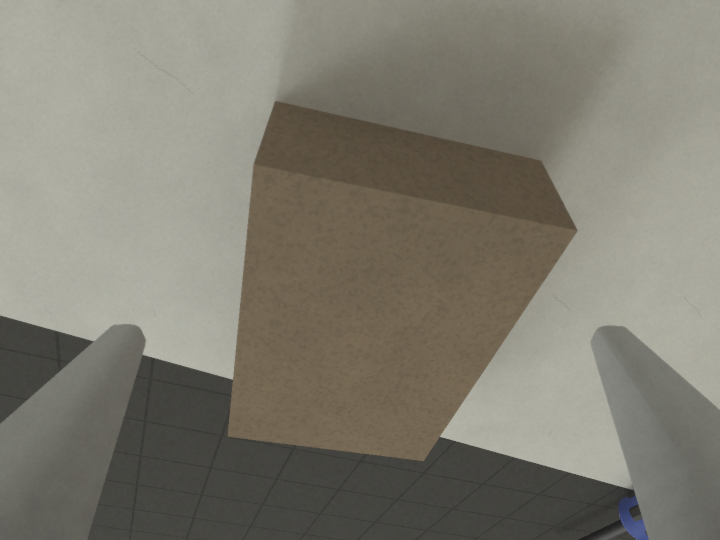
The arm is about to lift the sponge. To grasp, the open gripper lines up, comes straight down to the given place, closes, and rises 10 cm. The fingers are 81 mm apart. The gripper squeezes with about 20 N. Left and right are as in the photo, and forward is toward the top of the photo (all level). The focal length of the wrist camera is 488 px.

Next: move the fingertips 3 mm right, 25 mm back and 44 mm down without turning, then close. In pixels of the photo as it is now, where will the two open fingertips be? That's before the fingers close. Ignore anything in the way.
(233, 270) and (521, 270)

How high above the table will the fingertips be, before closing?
13 mm

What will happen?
It's held firmly, and lifts cleanly.

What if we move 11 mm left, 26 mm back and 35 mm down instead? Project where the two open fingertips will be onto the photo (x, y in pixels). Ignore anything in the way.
(176, 299) and (477, 300)
